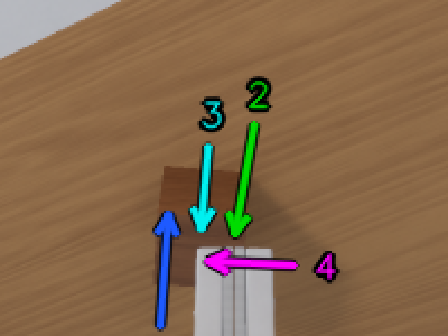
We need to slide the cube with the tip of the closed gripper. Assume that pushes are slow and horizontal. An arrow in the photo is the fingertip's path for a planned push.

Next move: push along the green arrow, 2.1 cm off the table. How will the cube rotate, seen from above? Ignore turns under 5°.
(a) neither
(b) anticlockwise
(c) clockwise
c
